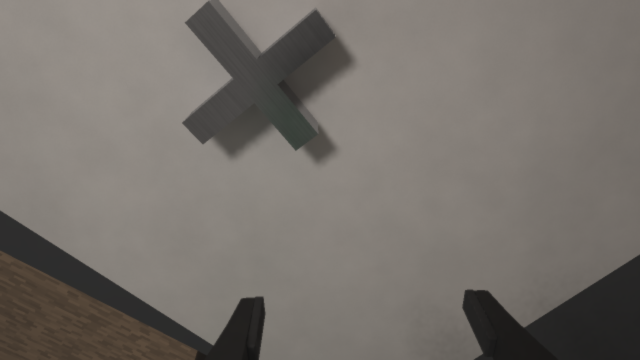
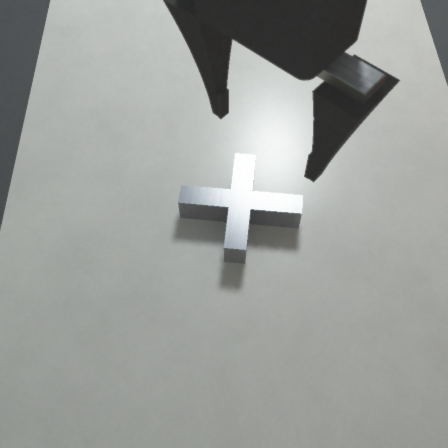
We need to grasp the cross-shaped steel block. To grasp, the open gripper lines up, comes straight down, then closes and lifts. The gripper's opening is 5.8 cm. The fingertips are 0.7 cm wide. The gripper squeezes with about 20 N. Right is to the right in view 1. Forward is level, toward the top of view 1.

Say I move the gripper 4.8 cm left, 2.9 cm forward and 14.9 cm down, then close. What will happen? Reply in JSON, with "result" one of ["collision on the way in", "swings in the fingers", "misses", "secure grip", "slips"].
{"result": "secure grip"}
